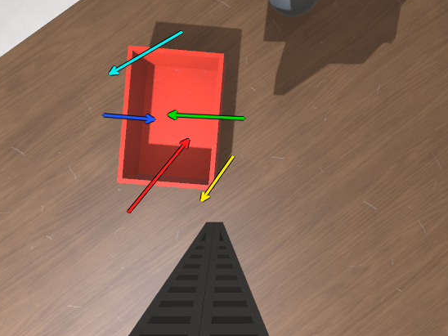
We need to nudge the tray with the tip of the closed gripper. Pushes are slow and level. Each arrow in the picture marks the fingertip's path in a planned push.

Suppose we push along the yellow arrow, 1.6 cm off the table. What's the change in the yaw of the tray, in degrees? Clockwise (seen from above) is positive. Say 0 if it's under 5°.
12
